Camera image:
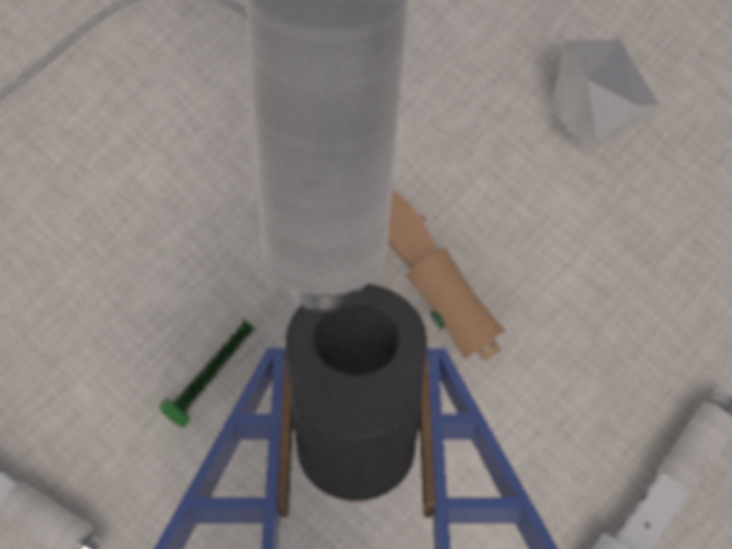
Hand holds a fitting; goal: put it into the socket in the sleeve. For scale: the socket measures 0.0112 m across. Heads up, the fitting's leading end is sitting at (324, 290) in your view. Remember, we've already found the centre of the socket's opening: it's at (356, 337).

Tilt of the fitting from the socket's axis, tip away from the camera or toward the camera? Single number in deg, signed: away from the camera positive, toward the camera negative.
-1
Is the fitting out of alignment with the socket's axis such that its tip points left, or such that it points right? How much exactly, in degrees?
Left, 2 degrees
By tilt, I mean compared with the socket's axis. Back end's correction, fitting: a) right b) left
b
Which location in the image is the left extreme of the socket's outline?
(313, 338)
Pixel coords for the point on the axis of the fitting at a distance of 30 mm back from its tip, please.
(326, 87)
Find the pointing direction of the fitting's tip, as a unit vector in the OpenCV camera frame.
[-0.03, 0.70, 0.71]
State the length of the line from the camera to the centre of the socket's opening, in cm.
11.1 cm
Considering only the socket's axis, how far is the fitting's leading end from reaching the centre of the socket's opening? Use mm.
10.5 mm
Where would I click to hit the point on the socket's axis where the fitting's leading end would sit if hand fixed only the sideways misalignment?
(356, 286)
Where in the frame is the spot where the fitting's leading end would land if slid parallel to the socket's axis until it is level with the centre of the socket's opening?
(326, 342)
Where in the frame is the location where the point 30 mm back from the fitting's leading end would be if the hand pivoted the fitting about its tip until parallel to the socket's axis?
(315, 90)
